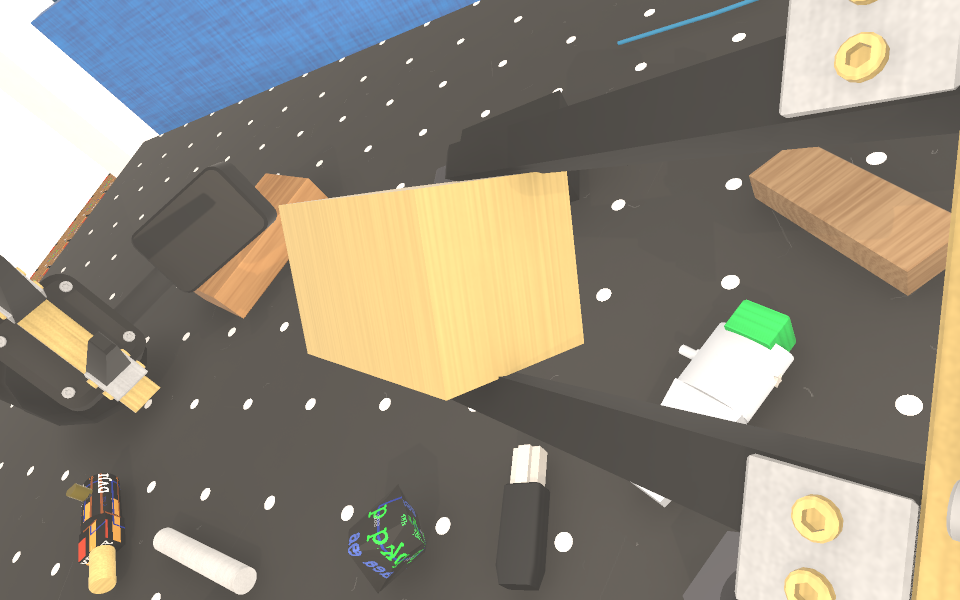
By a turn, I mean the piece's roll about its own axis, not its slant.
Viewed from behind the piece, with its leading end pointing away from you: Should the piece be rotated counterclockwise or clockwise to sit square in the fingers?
Clockwise
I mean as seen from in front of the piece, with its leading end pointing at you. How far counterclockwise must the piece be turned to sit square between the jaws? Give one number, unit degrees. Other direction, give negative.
15
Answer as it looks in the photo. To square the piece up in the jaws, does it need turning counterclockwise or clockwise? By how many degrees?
Clockwise, 15°
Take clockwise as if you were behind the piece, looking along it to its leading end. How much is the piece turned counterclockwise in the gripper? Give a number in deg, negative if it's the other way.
15
